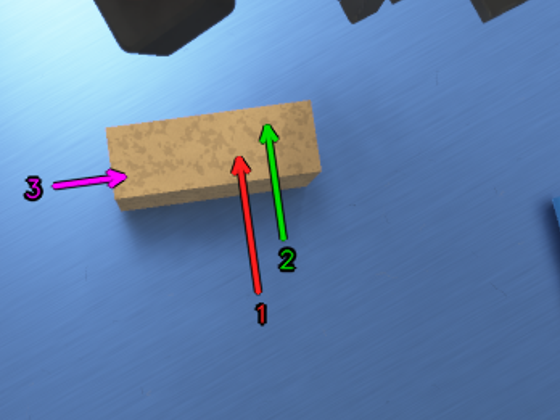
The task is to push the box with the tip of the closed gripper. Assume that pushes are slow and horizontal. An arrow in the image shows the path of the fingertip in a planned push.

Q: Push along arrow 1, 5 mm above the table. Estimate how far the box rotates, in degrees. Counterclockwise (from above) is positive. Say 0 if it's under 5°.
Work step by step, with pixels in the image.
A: The push goes from [258, 291] to [239, 159].
In the image, it goes mostly up.
The center of mass is at [211, 158]. Projected to the push's height, it's at [209, 165].
The push's line passes right of the center of mass.
Pushing up, right of the center of mass, turns it counterclockwise.
Answer: 33
